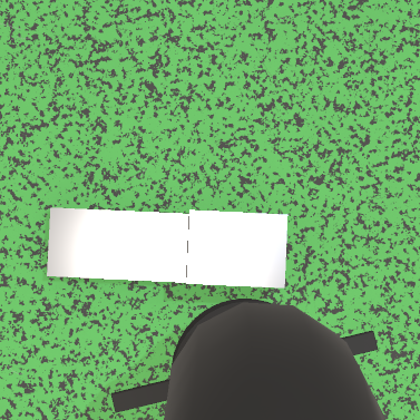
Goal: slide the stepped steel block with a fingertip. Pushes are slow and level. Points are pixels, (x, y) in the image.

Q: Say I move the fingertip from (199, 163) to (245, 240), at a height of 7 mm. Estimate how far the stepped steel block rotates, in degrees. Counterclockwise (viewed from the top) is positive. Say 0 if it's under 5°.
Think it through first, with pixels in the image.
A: In the image, it goes mostly down.
The center of mass is at (200, 248).
The push's line passes right of the center of mass.
Pushing down, right of the center of mass, turns it clockwise.
Answer: -14
